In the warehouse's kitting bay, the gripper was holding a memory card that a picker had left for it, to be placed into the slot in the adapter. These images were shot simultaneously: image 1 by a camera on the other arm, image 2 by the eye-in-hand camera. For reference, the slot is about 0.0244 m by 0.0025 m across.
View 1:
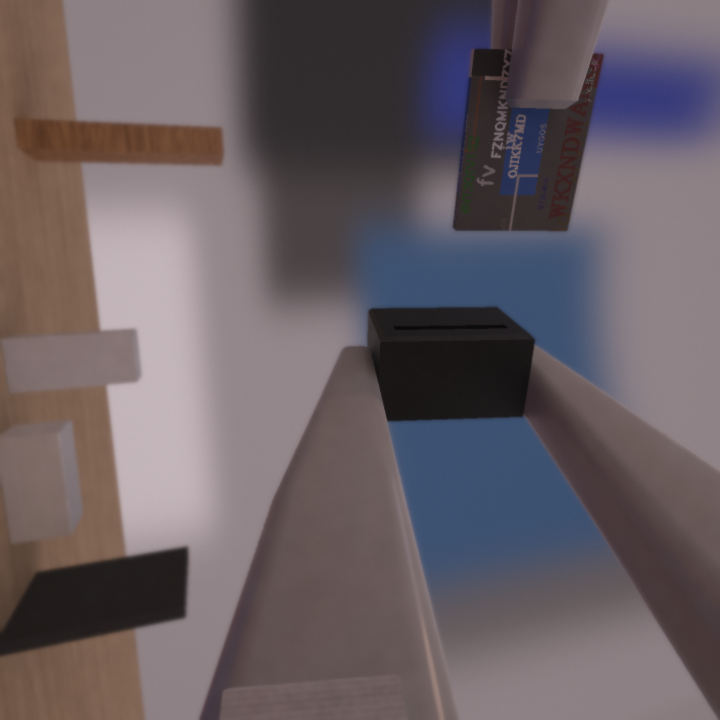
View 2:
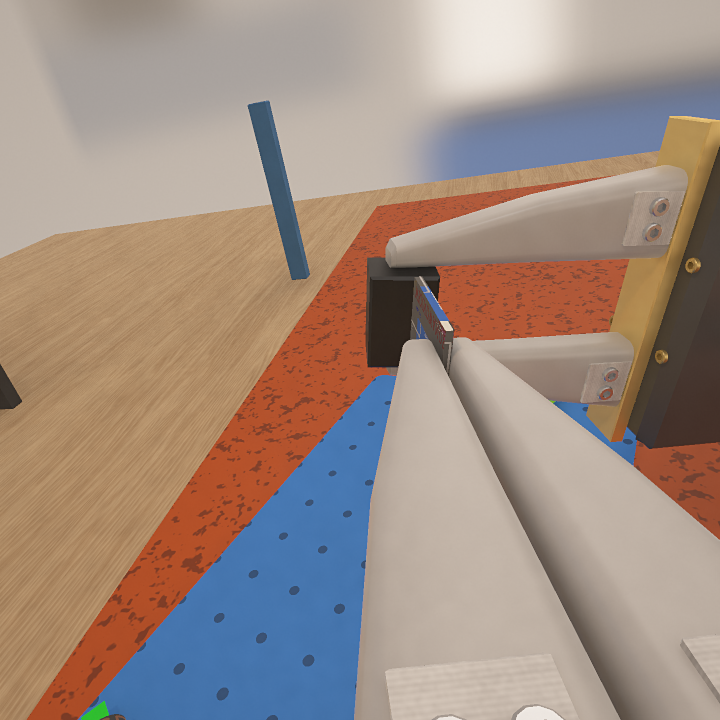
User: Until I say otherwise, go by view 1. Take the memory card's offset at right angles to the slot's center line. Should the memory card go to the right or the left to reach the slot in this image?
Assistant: The left
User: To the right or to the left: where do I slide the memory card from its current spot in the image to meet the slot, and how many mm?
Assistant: To the left, 9.9 mm
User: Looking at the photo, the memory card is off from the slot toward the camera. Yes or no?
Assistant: No
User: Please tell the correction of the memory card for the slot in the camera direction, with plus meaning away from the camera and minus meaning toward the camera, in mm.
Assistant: -7.9 mm
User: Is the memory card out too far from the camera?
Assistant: Yes
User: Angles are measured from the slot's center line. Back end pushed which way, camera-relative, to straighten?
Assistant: Away from the camera.
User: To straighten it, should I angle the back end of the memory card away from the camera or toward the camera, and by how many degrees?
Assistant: Away from the camera, 4 degrees
